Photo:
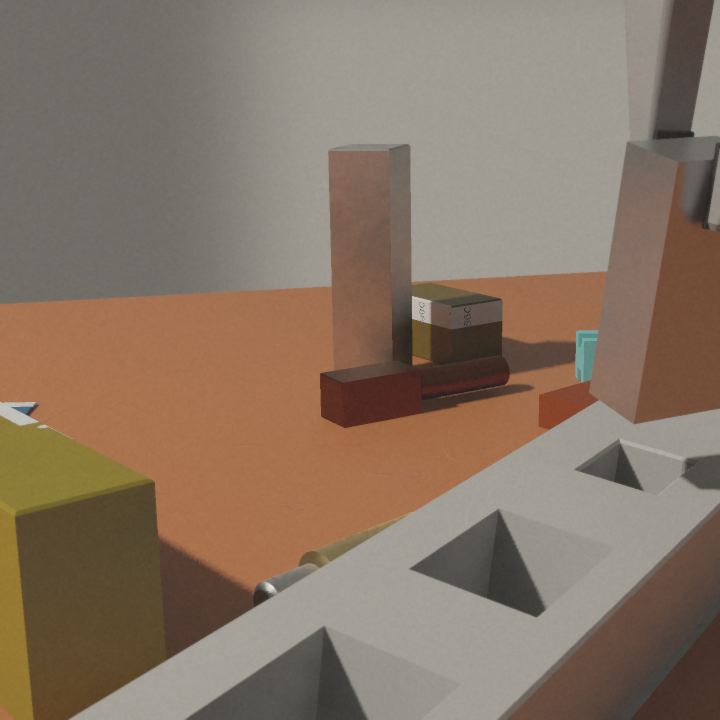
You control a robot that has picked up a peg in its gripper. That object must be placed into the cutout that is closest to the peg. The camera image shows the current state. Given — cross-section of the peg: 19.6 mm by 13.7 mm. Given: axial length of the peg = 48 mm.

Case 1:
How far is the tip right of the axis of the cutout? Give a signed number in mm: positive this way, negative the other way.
1.0
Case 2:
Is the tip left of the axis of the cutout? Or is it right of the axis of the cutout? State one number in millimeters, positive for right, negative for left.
1.0
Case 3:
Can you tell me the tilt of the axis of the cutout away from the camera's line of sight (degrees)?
69 degrees
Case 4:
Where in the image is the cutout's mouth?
(637, 465)
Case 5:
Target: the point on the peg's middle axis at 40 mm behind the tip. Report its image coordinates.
(690, 191)
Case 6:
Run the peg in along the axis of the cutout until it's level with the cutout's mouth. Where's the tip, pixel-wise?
(641, 473)
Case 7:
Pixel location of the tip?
(653, 400)
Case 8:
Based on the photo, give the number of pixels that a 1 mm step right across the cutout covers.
5.4
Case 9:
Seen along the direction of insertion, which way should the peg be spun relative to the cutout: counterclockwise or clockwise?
It should be spun counterclockwise.
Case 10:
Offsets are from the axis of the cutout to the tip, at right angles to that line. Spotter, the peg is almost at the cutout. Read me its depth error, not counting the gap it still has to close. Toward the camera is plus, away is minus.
+3.6 mm
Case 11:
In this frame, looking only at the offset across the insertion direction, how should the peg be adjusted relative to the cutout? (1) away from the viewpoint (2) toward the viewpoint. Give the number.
1
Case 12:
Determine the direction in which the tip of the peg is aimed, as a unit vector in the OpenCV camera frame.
[-0.06, 0.91, 0.41]
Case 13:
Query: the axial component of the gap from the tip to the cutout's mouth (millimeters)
14.6 mm
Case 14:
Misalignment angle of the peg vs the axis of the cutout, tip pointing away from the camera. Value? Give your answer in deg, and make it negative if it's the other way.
6
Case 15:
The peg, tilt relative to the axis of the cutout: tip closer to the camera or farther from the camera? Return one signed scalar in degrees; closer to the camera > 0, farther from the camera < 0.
-6
